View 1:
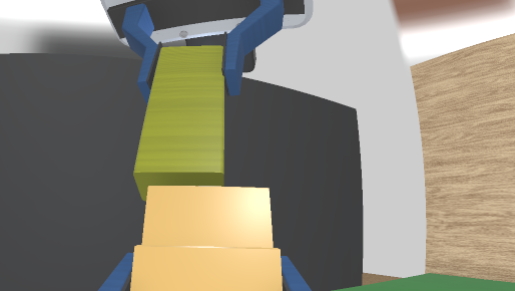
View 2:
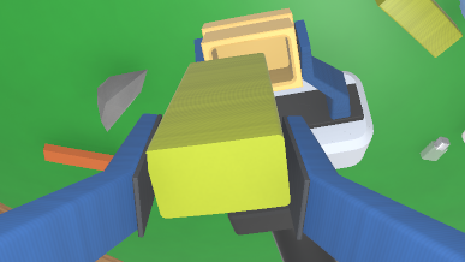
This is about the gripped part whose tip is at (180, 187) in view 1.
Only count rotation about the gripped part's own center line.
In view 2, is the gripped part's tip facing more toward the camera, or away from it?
Away
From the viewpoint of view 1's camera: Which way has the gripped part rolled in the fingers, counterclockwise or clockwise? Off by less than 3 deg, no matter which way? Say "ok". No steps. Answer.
Clockwise
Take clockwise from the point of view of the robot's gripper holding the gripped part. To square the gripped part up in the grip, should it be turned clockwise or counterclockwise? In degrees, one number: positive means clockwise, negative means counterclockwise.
+10.1
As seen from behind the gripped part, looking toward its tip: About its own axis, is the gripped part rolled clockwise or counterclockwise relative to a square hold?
Counterclockwise
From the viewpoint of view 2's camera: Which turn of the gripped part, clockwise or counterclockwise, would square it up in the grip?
Clockwise
